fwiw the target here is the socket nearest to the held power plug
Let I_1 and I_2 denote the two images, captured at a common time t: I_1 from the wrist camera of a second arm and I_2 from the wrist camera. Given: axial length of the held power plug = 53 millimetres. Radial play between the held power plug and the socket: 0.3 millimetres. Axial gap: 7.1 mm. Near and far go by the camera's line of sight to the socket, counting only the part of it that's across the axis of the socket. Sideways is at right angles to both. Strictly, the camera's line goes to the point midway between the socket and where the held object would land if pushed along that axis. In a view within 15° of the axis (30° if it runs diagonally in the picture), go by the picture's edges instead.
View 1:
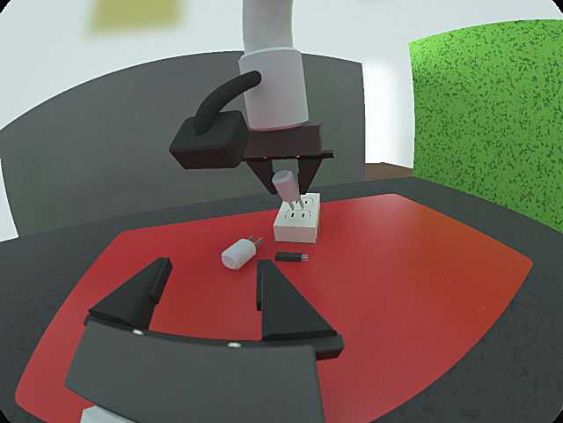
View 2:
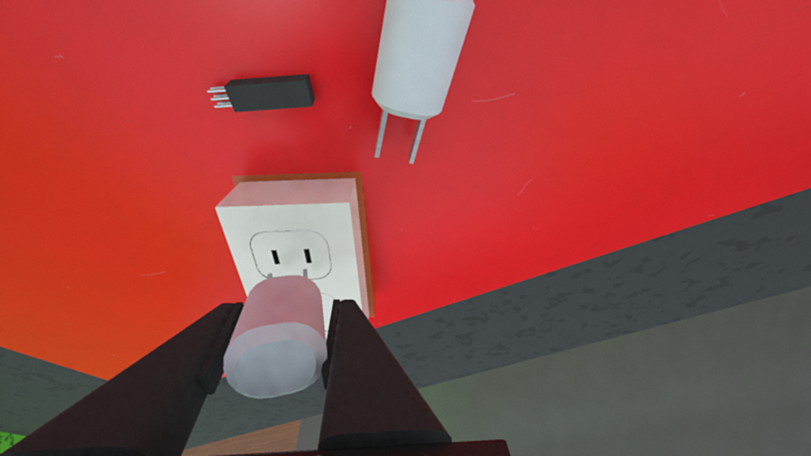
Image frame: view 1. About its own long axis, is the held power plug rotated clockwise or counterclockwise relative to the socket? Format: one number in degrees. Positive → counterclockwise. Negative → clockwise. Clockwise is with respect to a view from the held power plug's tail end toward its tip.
-2
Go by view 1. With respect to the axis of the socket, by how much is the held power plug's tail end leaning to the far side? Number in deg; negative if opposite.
-13
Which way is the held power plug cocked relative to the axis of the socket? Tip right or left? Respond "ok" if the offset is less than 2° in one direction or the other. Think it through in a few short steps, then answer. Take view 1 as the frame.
Tip at (298, 207)
50 mm back along its center line: (282, 177)
If it were straight, that would be at (295, 169)
The difference has a component of 13.7 px left
At about 0.93 px/mm, that's 13.7 / 0.93 = 14.7 mm
Its tail end leans asin(14.7 / 50) = 17° that way, so its tip points right
Answer: Right
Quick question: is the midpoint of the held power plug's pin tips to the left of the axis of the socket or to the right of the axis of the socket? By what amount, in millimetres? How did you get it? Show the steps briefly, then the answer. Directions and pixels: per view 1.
Tip at (298, 207), socket at (297, 215)
Gap along the axis ≈ 7.1 mm
Pushed straight in, it lands at (298, 212)
Its miss has a component of 1.0 px right
Scale that way ≈ 0.82 px/mm
Offset = 1.0 / 0.82 = 1.2 mm
Answer: 1.2 mm right
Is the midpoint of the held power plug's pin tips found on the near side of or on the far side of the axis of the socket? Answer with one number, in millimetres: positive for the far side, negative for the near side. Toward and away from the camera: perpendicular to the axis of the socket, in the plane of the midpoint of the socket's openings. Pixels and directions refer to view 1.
4.9
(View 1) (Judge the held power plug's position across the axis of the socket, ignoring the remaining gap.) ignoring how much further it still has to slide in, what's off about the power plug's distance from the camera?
it's too far
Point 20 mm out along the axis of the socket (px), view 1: (296, 200)
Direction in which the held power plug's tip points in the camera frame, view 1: [0.40, 0.64, 0.66]
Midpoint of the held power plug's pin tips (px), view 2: (288, 278)
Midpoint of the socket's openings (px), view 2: (291, 256)
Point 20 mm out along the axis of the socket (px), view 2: (276, 291)
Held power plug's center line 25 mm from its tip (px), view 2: (284, 309)
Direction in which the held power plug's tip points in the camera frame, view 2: [-0.27, -0.24, 0.93]
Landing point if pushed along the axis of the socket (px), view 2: (293, 266)
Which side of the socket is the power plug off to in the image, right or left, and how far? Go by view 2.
Right, 2.2 mm
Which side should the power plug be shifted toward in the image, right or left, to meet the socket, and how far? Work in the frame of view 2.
Left, 2.2 mm
